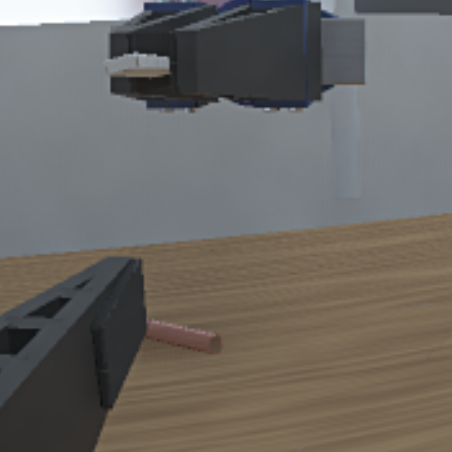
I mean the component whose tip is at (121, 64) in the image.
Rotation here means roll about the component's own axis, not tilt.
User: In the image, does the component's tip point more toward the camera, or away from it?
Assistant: toward

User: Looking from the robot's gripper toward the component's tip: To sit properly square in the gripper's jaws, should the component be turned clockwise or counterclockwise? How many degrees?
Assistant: 10.8 degrees counterclockwise

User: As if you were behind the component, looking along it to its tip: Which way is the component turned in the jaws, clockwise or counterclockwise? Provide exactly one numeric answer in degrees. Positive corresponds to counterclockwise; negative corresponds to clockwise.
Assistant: -10.8
